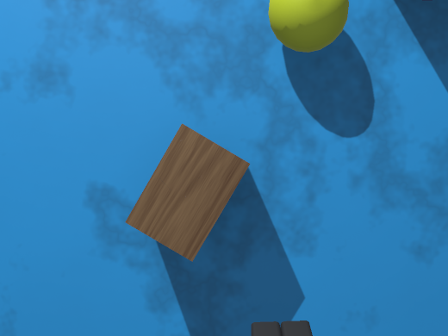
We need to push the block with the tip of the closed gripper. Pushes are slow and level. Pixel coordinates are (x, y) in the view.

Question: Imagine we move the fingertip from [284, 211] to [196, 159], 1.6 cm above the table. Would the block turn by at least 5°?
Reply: Yes
